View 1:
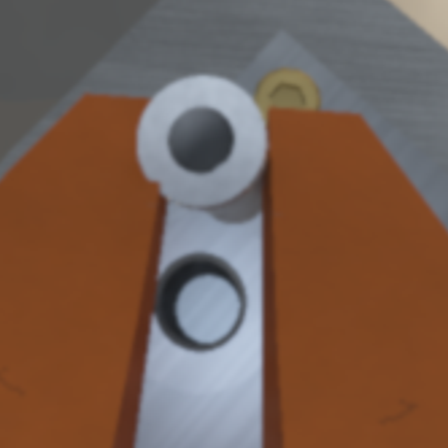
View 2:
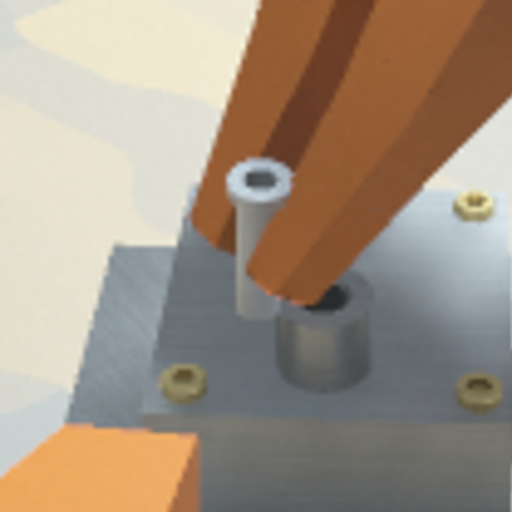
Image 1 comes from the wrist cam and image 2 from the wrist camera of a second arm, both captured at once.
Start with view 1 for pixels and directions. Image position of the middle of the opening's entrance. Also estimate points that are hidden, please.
(199, 301)

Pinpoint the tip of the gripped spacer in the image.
(234, 186)

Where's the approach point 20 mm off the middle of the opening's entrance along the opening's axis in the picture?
(188, 290)

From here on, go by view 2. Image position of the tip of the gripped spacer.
(258, 304)

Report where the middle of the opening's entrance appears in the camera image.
(323, 295)

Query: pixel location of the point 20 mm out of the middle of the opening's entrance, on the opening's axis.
(321, 176)

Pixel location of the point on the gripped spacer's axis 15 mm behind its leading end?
(259, 221)

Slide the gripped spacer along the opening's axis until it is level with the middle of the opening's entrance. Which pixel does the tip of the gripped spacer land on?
(258, 312)

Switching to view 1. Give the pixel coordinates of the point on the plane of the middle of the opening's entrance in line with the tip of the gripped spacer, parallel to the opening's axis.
(234, 188)

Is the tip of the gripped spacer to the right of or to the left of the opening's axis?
right

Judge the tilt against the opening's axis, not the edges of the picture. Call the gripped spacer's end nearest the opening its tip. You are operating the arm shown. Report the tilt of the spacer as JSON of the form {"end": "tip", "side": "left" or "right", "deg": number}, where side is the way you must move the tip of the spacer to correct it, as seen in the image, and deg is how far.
{"end": "tip", "side": "left", "deg": 5}

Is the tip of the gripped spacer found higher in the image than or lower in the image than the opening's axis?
higher

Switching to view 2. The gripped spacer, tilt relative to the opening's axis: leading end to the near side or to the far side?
far side

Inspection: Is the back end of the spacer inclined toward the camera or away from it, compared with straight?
The back end is inclined 4° toward the camera.

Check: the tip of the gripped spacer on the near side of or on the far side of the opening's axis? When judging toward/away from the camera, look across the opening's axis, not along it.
near side

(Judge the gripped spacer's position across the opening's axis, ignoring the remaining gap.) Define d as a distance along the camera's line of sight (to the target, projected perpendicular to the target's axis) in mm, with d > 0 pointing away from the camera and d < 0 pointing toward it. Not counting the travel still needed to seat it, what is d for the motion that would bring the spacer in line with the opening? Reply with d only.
3.2
